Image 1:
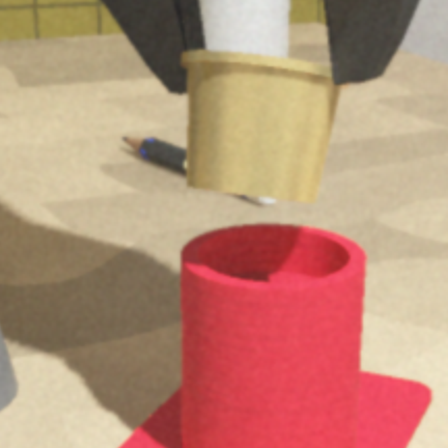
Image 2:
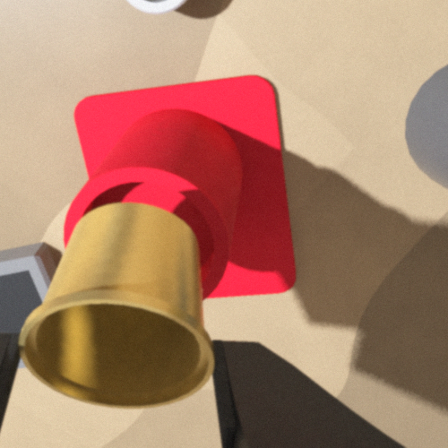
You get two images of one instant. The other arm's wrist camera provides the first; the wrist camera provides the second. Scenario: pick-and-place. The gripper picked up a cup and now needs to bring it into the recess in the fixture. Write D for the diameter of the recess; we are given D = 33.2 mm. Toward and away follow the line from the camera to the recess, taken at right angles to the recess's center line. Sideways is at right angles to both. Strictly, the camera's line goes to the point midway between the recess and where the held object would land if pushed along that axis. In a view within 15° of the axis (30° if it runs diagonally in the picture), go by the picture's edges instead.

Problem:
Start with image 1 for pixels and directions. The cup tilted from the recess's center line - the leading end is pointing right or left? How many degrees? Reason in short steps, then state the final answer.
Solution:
Leading end at (251, 195)
20 mm back along its center line: (262, 99)
If it were straight, that would be at (252, 100)
The difference has a component of 9.8 px right
At about 4.93 px/mm, that's 9.8 / 4.93 = 2.0 mm
Its tail end leans asin(2.0 / 20) = 6° that way, so its leading end points left
So: left, 6°

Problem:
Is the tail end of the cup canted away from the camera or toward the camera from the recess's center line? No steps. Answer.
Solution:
away

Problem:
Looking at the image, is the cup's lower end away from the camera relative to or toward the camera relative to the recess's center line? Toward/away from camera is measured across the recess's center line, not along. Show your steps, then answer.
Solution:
Image 1: leading end at (251, 195), recess at (274, 253)
Image 2: leading end at (135, 248), recess at (145, 245)
Let g be the gap along the axis, d the offset away from image 1's camera, and s the offset to the right in image 1
s ≈ -5.1 mm
In image 1 it looks 11.9 mm out along the axis: 0.93 g + 0.36 d = 11.9
In image 2 it looks -1.6 mm across the axis (right is positive): 0.8 d - 0.6 s = -1.6
Solving: g = 15.1 mm, d = -5.8 mm
So: toward
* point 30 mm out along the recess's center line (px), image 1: (277, 118)
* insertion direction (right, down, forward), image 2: [0.12, -0.39, 0.92]
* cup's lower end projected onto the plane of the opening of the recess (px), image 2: (149, 217)
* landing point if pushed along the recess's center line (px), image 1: (250, 263)
